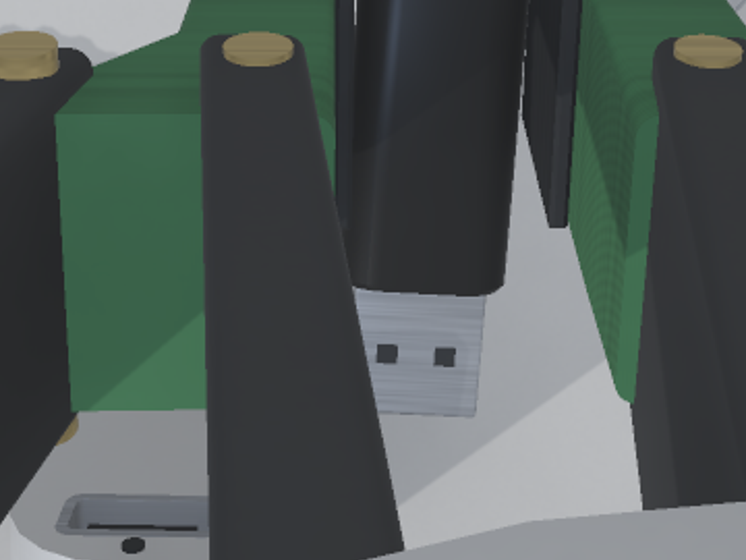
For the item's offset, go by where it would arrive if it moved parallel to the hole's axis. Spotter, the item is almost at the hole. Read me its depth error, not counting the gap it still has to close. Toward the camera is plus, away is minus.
-7.0 mm

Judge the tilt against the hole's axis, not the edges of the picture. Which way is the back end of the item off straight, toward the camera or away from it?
Away from the camera, by 6°.

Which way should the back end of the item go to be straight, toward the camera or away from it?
Toward the camera, by 6°.

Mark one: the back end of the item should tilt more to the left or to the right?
left

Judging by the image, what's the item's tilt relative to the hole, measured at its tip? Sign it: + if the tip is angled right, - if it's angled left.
-3°

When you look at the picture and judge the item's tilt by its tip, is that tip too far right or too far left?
The tip is too far left.

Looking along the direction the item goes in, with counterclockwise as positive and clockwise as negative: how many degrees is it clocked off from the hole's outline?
3°

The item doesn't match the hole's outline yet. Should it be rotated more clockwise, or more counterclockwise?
It should be rotated more clockwise.

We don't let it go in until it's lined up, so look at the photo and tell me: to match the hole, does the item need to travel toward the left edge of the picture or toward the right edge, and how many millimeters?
Toward the left edge, 23.8 mm
